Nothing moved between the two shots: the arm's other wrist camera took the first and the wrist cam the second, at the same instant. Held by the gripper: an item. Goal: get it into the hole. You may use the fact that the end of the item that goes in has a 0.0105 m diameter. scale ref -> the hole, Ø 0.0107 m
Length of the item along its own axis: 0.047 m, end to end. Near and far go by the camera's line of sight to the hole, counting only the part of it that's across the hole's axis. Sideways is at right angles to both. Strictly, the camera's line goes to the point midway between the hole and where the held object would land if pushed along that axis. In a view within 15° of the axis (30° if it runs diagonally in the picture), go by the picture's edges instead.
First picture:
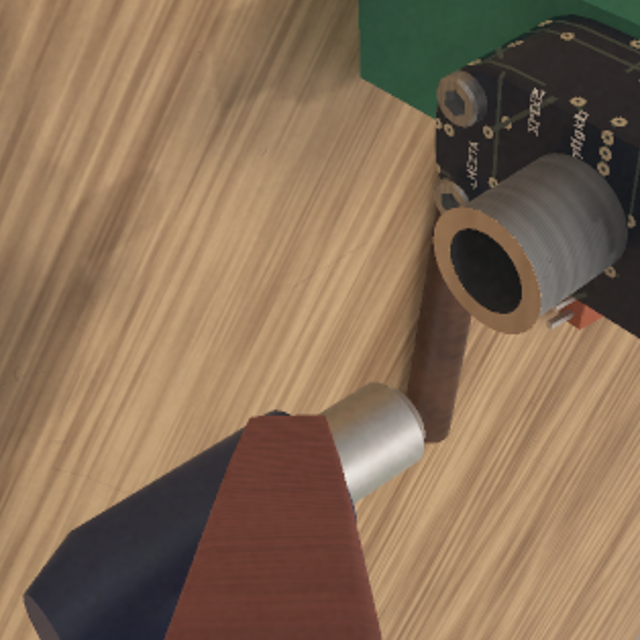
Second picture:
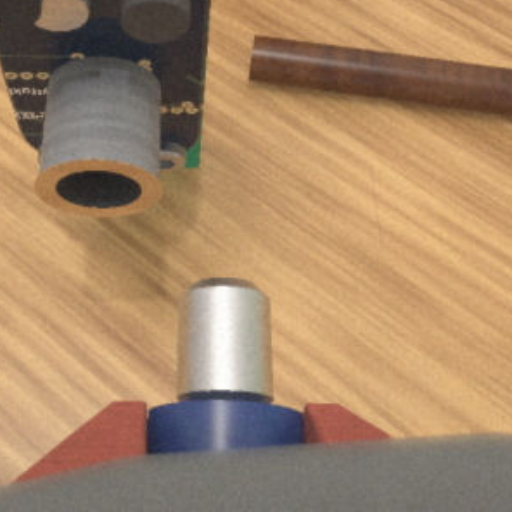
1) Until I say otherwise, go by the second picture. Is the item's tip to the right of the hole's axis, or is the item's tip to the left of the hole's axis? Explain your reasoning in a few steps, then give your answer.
Tip at (224,287), hole at (98,190)
Gap along the axis ≈ 12.1 mm
Pushed straight in, it lands at (220,192)
Its miss has a component of 122.2 px right
Scale that way ≈ 8.09 px/mm
Offset = 122.2 / 8.09 = 15.1 mm
So: right
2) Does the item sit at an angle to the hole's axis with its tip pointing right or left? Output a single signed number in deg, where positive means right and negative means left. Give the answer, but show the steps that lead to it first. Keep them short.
Tip at (224,287)
10 mm back along its center line: (224,376)
If it were straight, that would be at (226,375)
The difference has a component of 1.8 px left
At about 9.15 px/mm, that's 1.8 / 9.15 = 0.2 mm
Its rear end leans asin(0.2 / 10) = 1° that way, so its tip points right
So: +1
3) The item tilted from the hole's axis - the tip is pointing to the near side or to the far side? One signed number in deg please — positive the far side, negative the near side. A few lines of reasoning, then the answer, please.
If it were straight, the item would be seen about 70° from end-on
It's seen about 73° from end-on
Its rear end leans 73 - 70 = 3° to the far side, so its tip points to the near side
So: -3
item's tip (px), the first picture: (402,415)
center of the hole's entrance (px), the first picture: (485,271)
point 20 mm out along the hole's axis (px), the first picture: (352,360)
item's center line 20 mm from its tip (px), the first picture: (264,504)
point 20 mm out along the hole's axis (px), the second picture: (89,353)
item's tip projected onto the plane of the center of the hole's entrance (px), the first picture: (475,363)
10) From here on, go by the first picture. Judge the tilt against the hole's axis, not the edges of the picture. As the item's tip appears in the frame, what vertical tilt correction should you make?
Tip tilted up
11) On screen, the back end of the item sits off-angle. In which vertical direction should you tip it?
Down
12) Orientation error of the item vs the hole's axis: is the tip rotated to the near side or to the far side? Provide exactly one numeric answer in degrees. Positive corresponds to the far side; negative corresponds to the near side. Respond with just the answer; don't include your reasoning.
0
